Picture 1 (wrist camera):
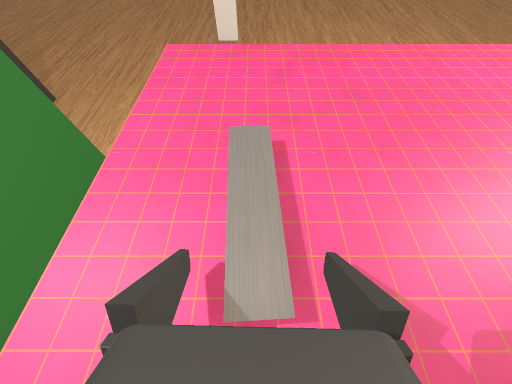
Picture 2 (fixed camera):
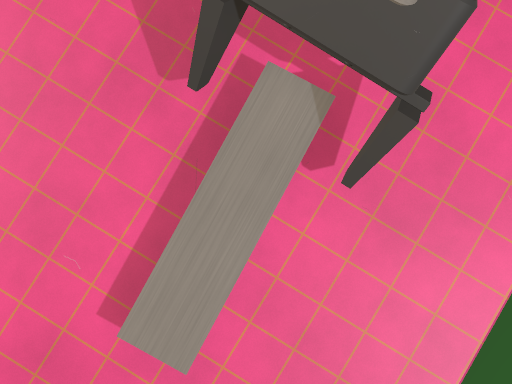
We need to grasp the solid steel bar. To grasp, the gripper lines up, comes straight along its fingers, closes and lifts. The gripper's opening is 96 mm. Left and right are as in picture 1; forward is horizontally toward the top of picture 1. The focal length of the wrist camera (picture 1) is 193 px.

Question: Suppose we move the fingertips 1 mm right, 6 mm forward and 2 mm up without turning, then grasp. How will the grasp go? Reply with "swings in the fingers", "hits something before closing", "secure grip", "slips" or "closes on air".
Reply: slips

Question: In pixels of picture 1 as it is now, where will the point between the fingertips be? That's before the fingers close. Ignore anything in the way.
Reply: [257, 250]

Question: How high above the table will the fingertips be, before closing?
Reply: 25 mm
